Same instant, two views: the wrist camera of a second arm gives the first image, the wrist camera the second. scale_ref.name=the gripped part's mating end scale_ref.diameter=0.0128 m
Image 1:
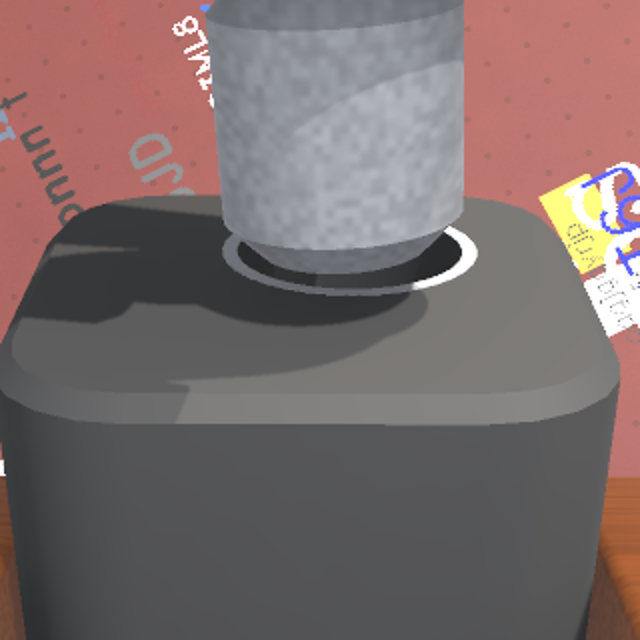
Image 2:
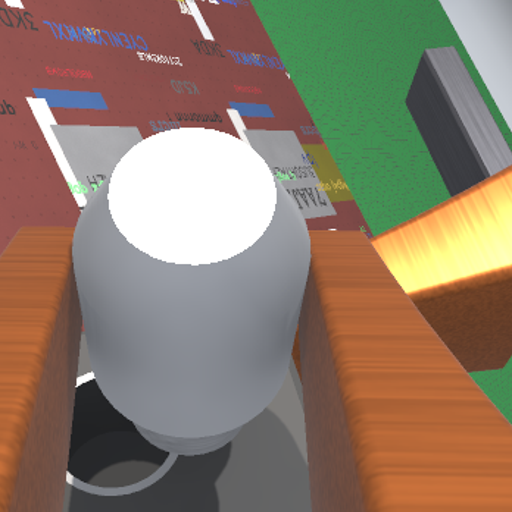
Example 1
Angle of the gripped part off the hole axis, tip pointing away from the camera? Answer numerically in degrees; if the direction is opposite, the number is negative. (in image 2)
3
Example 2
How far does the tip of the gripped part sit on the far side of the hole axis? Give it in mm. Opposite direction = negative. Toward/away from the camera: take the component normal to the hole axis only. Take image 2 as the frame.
0.8
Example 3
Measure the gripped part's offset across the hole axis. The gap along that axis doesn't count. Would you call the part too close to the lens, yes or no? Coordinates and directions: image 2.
No
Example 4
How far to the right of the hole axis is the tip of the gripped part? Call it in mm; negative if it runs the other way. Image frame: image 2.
8.2
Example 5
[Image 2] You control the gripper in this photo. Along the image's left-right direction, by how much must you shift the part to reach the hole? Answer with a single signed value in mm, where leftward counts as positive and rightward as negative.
+8.2 mm
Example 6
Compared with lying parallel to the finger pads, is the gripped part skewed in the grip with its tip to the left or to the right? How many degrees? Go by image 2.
0°
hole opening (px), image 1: (349, 249)
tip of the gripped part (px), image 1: (344, 245)
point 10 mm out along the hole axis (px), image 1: (352, 75)
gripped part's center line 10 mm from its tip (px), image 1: (335, 49)
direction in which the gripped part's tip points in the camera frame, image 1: [0.06, 0.84, 0.53]
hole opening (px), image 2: (113, 429)
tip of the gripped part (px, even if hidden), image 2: (188, 405)
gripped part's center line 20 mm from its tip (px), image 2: (190, 313)
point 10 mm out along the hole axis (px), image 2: (107, 385)
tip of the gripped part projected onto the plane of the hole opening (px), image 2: (188, 418)
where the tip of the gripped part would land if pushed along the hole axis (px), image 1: (343, 299)
